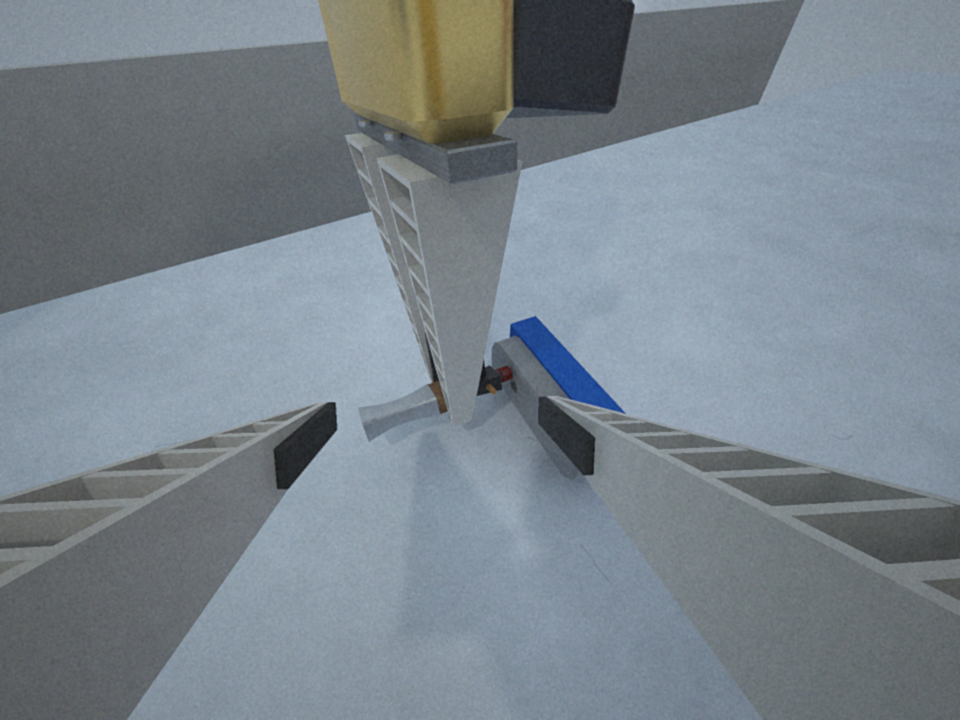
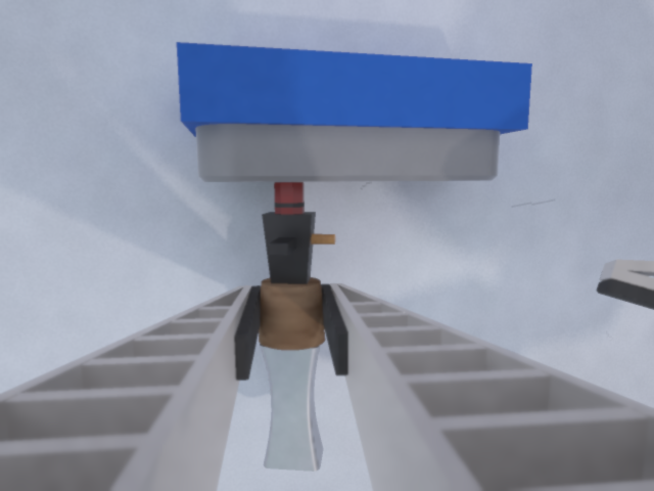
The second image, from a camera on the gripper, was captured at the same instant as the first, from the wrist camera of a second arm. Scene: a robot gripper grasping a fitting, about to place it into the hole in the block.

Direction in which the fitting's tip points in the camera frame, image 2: [-0.01, -0.99, -0.15]
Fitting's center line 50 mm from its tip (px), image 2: (292, 373)
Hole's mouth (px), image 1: (513, 385)
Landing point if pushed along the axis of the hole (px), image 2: (289, 181)
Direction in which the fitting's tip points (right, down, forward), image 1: [0.91, -0.31, 0.27]
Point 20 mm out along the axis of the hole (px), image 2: (305, 256)
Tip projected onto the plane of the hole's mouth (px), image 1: (509, 372)

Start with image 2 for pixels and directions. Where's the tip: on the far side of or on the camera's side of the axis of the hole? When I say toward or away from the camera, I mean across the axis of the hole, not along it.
Camera's side
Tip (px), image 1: (509, 372)

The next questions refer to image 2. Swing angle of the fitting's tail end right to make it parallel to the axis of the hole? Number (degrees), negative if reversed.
0
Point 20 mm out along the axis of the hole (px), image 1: (477, 399)
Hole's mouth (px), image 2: (304, 181)
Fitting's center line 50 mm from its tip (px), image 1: (414, 406)
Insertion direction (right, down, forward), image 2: [-0.01, -0.99, -0.15]
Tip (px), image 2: (289, 182)

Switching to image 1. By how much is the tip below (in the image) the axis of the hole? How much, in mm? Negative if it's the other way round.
-7.1
